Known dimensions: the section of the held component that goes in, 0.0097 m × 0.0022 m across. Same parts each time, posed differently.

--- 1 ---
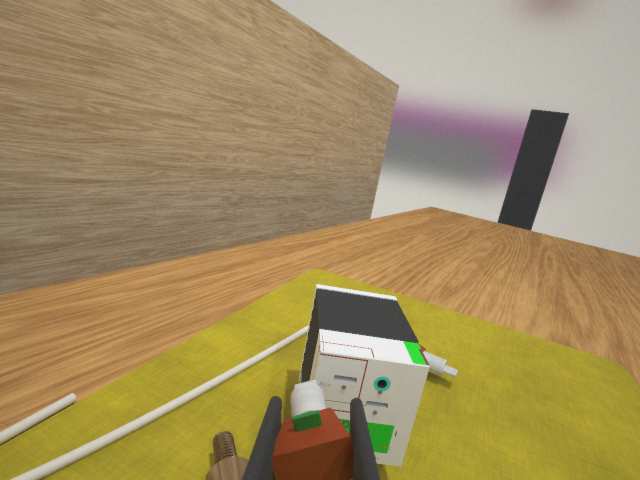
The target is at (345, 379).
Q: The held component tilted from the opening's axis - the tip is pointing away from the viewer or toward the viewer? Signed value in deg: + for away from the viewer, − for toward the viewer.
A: 2.8
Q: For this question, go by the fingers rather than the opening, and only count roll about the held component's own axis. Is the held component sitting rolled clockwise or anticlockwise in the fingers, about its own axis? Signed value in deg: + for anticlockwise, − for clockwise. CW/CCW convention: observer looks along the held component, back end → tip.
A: 12.7
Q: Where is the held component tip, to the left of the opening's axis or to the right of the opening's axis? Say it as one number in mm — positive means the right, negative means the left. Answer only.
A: -17.5
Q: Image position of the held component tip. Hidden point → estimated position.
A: (305, 384)
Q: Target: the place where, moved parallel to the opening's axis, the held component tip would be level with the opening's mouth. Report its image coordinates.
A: (305, 382)

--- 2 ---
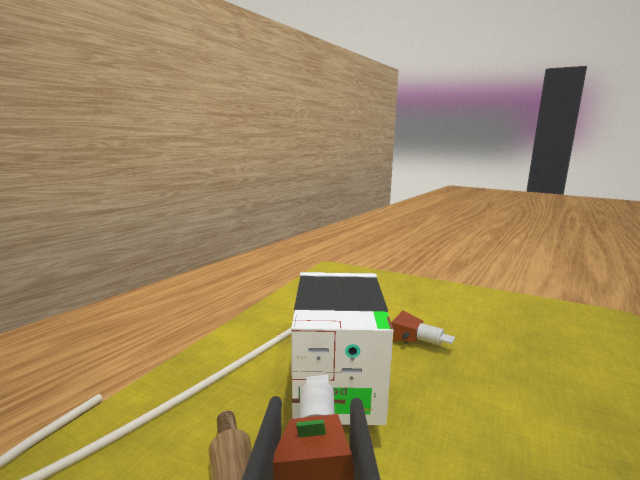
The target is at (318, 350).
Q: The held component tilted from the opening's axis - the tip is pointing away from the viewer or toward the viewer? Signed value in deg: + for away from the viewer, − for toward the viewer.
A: -5.0
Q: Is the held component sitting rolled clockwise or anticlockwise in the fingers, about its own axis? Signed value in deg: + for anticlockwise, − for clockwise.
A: 9.4
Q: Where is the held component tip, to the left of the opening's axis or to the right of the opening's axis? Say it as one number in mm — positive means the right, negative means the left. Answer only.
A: 0.1
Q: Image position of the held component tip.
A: (317, 377)
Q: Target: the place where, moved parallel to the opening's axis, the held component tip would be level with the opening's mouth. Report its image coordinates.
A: (318, 350)

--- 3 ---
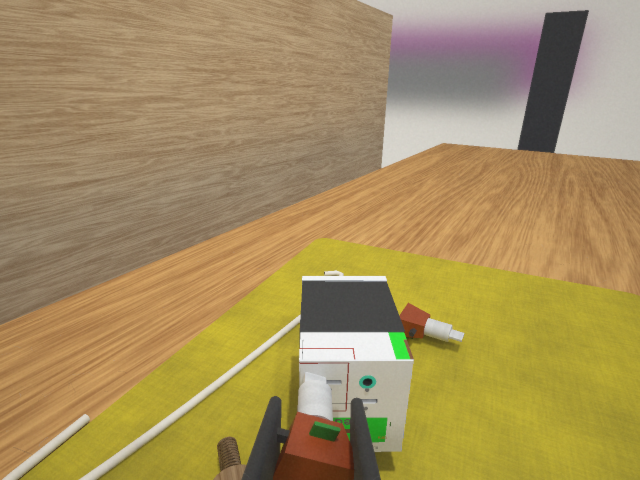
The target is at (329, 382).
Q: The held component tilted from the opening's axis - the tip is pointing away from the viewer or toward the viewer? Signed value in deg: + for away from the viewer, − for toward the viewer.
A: 0.0
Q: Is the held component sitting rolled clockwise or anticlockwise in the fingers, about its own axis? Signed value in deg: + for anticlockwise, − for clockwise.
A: -20.2
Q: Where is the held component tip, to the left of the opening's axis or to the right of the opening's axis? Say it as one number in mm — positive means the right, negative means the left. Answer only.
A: -6.3
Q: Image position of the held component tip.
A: (315, 376)
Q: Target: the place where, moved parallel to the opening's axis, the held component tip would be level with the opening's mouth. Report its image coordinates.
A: (315, 375)

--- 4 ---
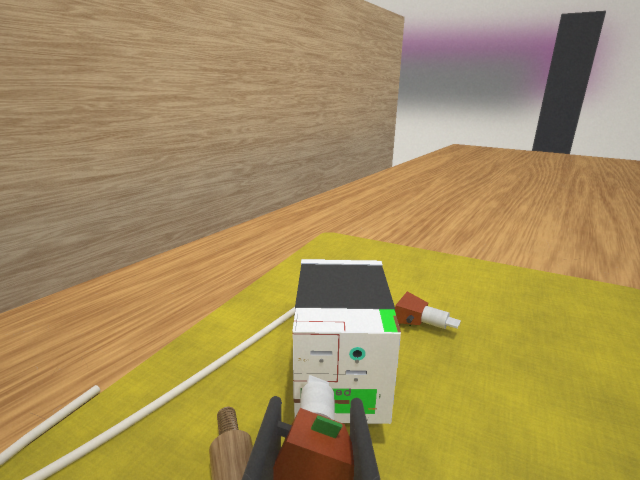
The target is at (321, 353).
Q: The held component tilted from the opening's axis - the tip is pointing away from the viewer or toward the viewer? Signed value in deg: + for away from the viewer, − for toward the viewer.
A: 5.3
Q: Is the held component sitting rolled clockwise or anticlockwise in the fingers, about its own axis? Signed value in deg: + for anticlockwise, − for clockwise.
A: -22.8
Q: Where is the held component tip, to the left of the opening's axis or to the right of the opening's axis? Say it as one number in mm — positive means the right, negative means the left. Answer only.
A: -1.1
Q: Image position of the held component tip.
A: (318, 380)
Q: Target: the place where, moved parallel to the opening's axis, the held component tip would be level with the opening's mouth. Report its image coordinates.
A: (318, 360)

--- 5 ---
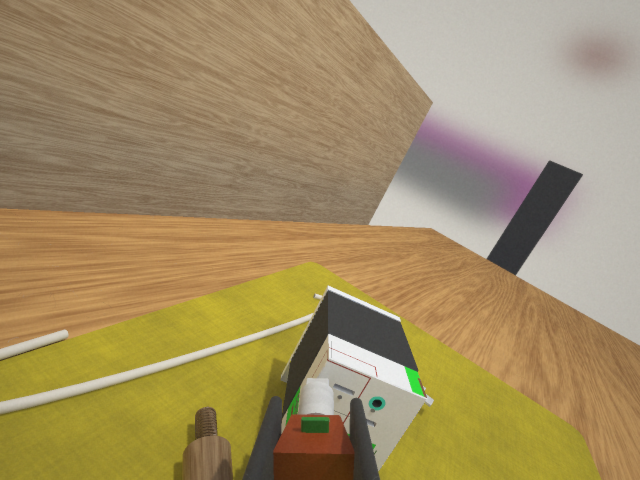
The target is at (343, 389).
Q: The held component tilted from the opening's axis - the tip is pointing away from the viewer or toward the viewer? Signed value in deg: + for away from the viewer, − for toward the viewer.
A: 0.0
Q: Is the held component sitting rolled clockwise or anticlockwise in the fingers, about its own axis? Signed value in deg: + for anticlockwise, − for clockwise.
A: 0.0
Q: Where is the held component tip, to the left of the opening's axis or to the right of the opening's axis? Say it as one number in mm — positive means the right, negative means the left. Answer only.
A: -11.5
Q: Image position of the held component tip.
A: (317, 380)
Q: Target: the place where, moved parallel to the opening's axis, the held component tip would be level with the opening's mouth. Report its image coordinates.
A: (317, 377)

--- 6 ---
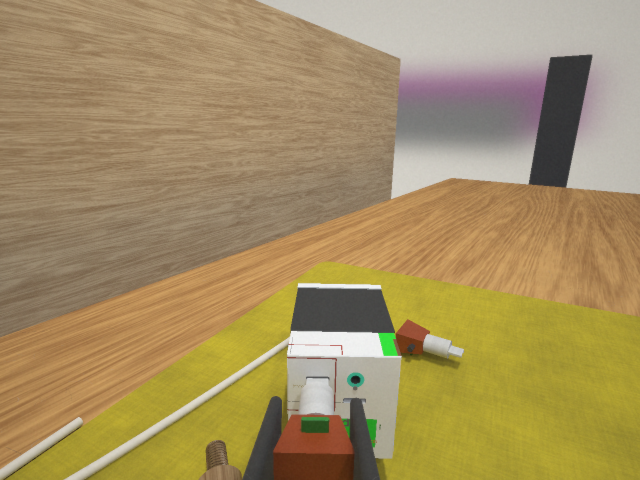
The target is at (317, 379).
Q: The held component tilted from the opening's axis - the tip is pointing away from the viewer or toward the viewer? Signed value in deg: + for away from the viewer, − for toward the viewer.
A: 0.0
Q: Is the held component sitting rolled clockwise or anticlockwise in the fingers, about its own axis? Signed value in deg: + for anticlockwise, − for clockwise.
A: 0.0
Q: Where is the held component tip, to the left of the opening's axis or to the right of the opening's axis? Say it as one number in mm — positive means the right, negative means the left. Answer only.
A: 0.0
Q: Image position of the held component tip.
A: (317, 380)
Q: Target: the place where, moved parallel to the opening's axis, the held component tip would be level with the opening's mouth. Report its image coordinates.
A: (317, 379)

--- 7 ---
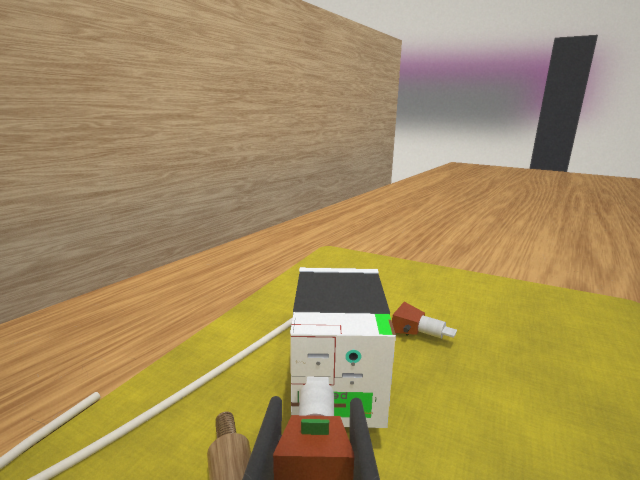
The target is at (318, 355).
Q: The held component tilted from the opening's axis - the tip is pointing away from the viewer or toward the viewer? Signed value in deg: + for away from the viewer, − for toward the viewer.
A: 0.4
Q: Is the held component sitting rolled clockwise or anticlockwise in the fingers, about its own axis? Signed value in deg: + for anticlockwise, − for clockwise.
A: 0.0
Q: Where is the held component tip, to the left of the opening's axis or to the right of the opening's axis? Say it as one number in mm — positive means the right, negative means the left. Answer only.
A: 0.1
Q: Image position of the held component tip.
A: (317, 378)
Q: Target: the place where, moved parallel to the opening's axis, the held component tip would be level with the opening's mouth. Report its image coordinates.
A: (318, 355)

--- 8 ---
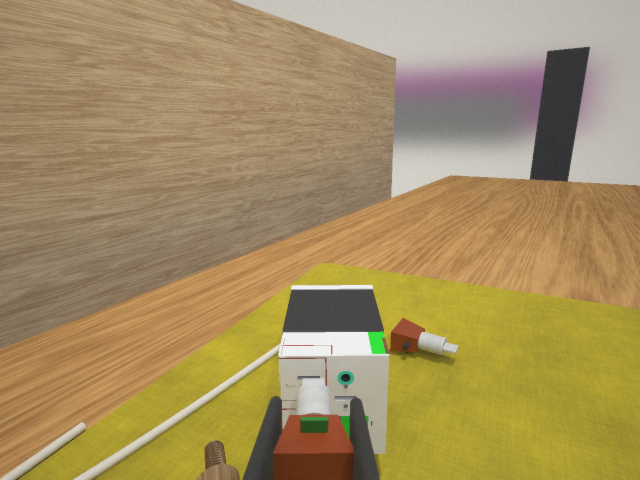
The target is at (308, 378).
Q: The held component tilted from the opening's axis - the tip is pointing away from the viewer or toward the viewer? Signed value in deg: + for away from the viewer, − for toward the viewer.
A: 0.0
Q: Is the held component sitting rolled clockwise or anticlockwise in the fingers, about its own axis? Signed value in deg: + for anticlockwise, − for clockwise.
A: -0.5
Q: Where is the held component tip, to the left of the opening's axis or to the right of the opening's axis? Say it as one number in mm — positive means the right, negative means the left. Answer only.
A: 2.1
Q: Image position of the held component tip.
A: (313, 380)
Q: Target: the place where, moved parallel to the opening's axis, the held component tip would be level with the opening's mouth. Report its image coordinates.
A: (313, 372)
